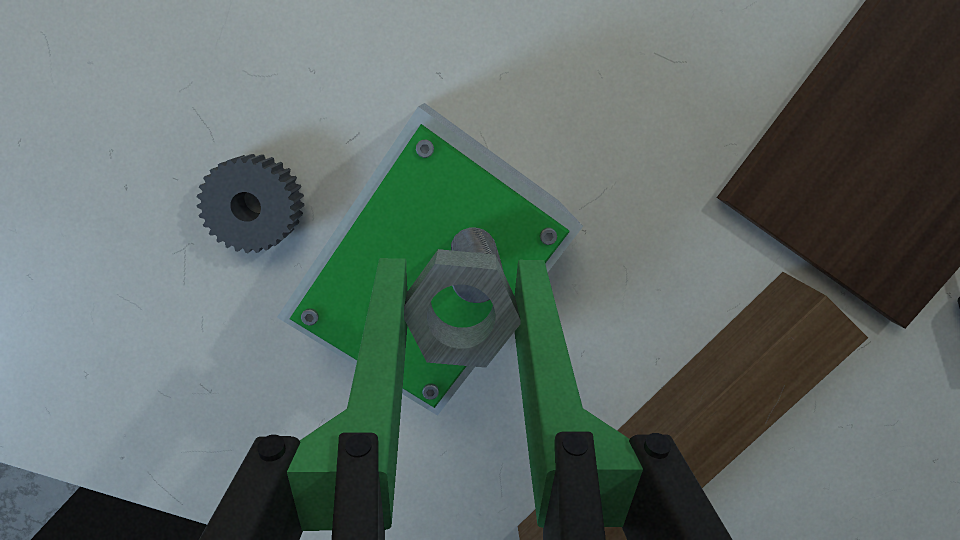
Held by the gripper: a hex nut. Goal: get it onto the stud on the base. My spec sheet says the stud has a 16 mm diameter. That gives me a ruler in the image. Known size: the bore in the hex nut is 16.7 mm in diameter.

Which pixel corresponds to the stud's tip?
(477, 278)

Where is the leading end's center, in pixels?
(462, 298)

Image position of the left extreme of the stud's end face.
(452, 280)

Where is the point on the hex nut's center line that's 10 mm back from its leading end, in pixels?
(461, 311)

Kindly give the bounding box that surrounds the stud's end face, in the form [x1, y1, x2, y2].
[452, 254, 502, 302]

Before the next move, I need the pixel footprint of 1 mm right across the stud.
3.4

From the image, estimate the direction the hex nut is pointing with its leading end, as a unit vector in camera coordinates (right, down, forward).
[-0.01, -0.29, 0.96]

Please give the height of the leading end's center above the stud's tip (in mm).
17.3

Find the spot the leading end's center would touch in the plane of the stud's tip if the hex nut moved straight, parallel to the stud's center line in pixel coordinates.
(461, 279)

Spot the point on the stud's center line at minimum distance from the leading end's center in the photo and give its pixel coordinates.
(479, 297)

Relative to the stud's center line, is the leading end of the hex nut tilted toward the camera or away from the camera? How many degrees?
0°

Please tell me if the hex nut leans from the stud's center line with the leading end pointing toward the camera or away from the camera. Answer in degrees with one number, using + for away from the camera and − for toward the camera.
0

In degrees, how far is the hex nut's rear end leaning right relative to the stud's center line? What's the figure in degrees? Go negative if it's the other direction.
-2

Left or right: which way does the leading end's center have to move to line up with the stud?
right

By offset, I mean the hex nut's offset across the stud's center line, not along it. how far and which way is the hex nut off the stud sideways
4.7 mm left

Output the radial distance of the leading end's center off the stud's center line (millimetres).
4.7
